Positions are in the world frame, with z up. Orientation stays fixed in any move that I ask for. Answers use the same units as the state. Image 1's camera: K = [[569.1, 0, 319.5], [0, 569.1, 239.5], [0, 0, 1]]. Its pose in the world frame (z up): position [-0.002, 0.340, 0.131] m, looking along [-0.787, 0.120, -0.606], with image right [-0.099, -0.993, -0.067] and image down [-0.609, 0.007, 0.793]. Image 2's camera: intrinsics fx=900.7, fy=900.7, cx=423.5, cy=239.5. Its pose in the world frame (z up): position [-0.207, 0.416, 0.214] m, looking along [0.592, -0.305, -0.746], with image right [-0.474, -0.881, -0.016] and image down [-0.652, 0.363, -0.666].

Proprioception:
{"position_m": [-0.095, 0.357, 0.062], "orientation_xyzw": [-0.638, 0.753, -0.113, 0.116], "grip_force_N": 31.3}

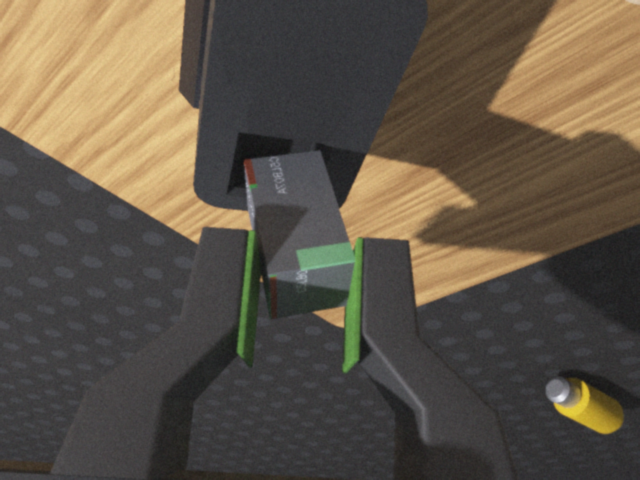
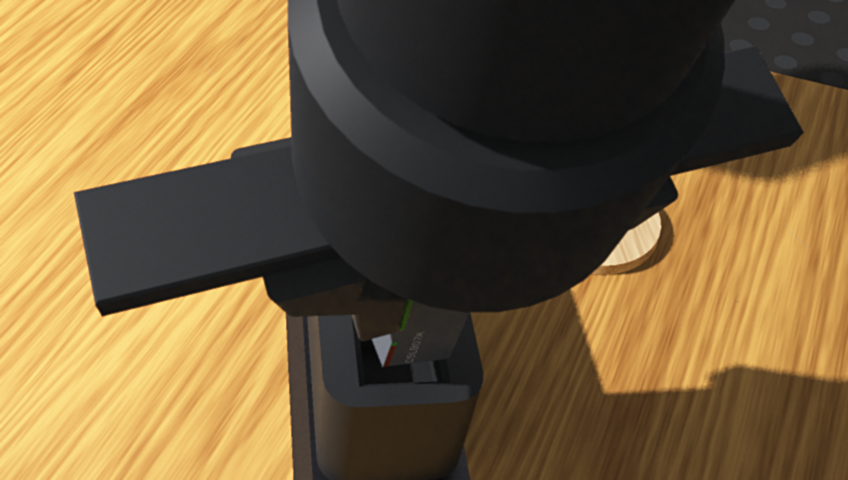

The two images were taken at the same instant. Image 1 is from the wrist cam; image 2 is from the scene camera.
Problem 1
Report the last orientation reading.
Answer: [-0.638, 0.753, -0.113, 0.116]
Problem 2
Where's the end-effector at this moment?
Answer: [-0.095, 0.357, 0.062]
